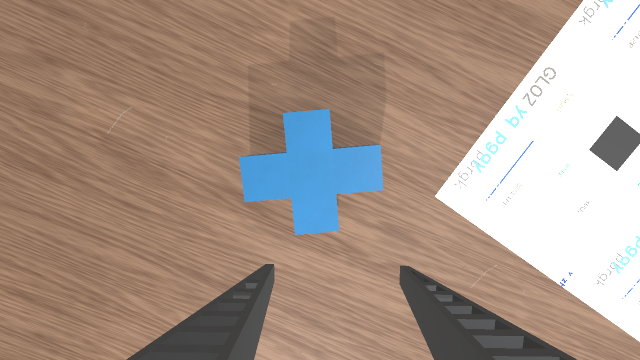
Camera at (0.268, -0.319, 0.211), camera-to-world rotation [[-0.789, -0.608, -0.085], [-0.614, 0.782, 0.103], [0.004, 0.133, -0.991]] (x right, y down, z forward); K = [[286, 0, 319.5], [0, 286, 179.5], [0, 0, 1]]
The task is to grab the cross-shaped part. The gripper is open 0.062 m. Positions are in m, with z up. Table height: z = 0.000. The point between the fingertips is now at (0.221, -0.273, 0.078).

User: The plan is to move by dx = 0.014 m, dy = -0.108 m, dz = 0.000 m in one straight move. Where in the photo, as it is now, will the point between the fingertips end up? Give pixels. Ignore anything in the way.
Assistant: (462, 75)

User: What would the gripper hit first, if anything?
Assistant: Nothing

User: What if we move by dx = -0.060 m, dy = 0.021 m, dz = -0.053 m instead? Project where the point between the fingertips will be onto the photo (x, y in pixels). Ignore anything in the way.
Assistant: (381, 311)

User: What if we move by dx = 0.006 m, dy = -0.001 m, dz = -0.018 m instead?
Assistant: (328, 251)
